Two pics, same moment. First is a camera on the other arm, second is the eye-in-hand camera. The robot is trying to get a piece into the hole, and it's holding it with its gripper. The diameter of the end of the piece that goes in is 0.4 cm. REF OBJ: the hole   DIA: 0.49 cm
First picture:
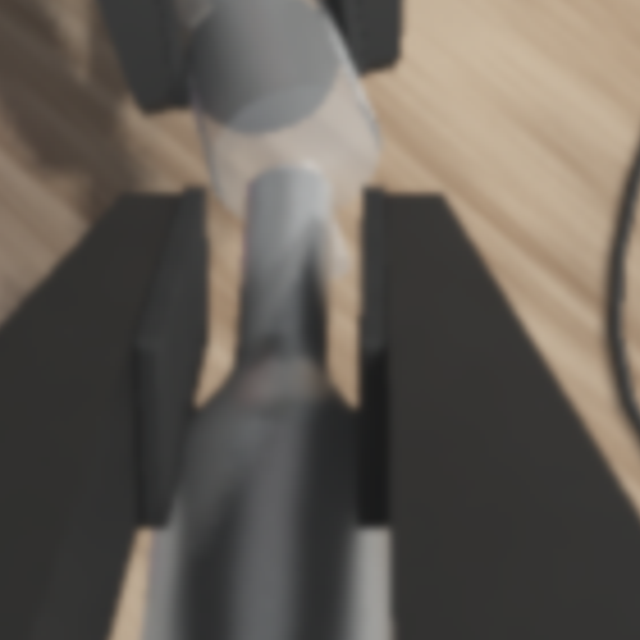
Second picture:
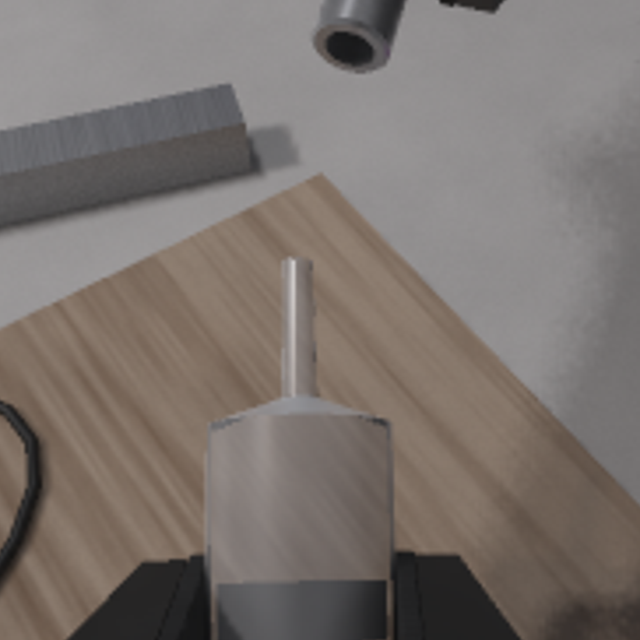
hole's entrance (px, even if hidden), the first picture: [290, 188]
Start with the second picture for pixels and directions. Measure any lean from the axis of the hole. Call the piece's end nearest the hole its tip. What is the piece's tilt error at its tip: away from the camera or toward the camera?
The tip is off by 11° toward the camera.
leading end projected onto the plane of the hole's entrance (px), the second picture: [319, 191]
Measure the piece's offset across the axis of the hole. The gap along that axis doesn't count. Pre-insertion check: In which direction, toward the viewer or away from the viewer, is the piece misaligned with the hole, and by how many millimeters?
Away from the viewer, 27 mm
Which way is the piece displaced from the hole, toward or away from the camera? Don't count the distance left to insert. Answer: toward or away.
away
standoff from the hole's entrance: 9 mm
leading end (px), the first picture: [335, 267]
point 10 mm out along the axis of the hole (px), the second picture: [322, 135]
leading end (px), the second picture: [298, 261]
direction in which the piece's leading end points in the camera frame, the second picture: [-0.02, -0.98, 0.18]
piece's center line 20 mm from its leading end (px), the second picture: [300, 437]
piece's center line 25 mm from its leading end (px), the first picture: [285, 125]
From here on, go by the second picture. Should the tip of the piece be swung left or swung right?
It should be swung right.
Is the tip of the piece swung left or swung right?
It's swung left.
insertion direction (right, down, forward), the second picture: [0.24, -0.89, 0.39]
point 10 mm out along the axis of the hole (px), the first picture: [294, 100]
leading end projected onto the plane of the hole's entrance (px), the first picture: [333, 348]
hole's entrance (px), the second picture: [349, 49]
